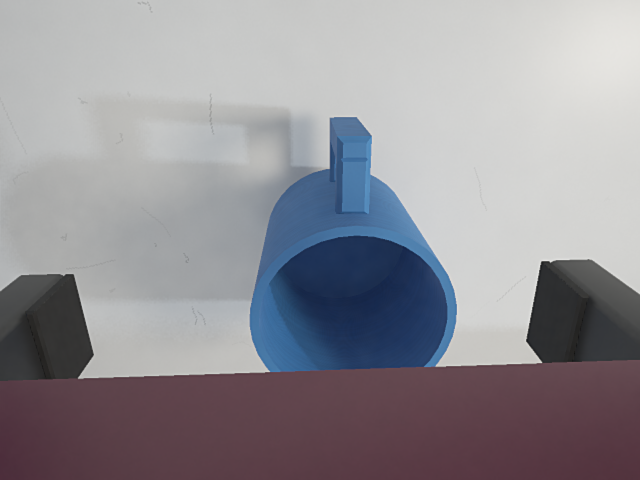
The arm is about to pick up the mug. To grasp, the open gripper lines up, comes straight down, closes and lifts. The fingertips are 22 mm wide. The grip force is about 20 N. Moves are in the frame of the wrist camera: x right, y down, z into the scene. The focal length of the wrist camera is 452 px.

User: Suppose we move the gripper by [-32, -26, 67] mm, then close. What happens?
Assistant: A finger hits the mug on the way in.

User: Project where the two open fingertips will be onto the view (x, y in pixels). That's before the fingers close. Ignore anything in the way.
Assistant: [92, 216] and [368, 210]

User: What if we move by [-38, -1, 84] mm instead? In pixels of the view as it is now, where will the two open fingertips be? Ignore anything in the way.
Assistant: [98, 279] and [349, 272]

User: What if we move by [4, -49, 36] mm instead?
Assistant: [156, 140] and [490, 133]

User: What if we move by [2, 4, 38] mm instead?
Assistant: [152, 309] and [482, 299]
